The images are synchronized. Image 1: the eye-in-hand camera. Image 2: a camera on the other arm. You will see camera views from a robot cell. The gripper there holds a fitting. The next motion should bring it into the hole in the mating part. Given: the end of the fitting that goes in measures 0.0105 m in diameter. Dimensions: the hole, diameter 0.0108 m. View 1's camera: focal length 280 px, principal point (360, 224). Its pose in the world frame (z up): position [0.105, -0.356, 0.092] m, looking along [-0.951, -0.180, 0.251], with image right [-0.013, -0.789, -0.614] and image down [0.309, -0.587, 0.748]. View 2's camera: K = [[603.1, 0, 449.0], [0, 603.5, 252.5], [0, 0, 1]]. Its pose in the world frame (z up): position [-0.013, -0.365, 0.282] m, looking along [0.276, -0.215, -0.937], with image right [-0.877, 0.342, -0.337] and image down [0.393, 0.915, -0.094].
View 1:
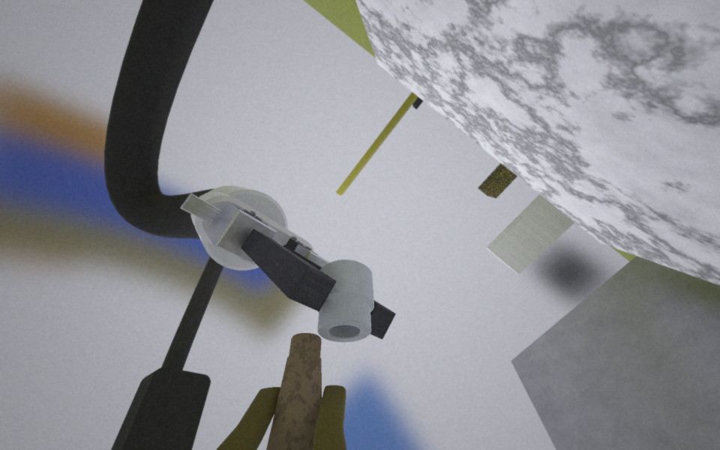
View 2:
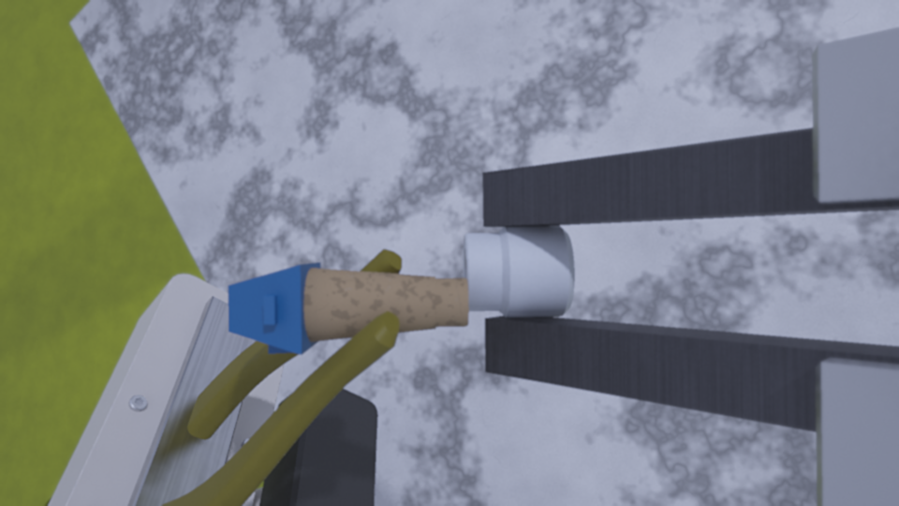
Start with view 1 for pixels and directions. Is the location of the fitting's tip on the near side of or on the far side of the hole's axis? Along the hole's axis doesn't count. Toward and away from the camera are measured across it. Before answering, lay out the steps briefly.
View 1: tip at (306, 338), hole at (344, 332)
View 2: tip at (467, 302), hole at (465, 272)
Let g be the gap along the axis, d the offset away from view 1's camera, and s the offset to the right in view 1
s ≈ -13.0 mm
In view 1 it looks 2.0 mm out along the axis: 0.92 g + 0.38 d + 0.03 s = 2.0
In view 2 it looks 6.4 mm across the axis (down is positive): -0.64 d - 0.77 s = 6.4
Solving: g = 0.3 mm, d = 5.6 mm
So: far side
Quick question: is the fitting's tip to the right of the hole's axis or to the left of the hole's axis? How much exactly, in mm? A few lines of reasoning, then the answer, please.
Tip at (306, 338), hole at (344, 332)
Gap along the axis ≈ 0.1 mm
Pushed straight in, it lands at (306, 338)
Its miss has a component of 37.6 px left
Scale that way ≈ 2.9 px/mm
Offset = 37.6 / 2.9 = 13.0 mm
So: left, 13.0 mm
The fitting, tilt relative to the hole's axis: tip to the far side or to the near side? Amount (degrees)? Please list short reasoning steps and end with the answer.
Tip at (306, 338)
20 mm back along its center line: (299, 404)
If it were straight, that would be at (299, 404)
The difference has a component of 0.0 px to the far side
At about 0.74 px/mm, that's 0.0 / 0.74 = 0.0 mm
Its back end leans asin(0.0 / 20) = 0° that way
So: 0°
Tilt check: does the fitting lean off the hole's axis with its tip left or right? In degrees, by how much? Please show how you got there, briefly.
Tip at (306, 338)
20 mm back along its center line: (299, 404)
If it were straight, that would be at (299, 404)
The difference has a component of 0.0 px right
At about 3.35 px/mm, that's 0.0 / 3.35 = 0.0 mm
Its back end leans asin(0.0 / 20) = 0° that way
So: 0°
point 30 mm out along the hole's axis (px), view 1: (343, 443)
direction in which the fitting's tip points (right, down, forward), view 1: [-0.02, -0.73, 0.69]
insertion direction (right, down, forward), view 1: [-0.02, -0.73, 0.69]
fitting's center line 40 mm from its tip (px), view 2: (280, 305)
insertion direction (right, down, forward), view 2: [1.00, -0.01, 0.02]
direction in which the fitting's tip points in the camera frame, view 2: [1.00, -0.01, 0.02]
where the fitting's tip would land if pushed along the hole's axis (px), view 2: (468, 302)
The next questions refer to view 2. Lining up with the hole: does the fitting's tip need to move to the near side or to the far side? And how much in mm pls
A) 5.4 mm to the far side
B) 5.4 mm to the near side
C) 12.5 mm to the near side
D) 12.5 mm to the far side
D
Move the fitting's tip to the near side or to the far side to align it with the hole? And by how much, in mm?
far side, 12.5 mm
